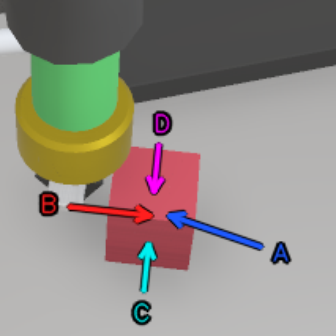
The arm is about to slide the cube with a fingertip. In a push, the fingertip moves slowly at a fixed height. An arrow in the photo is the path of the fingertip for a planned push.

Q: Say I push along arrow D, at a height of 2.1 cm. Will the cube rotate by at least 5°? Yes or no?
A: No
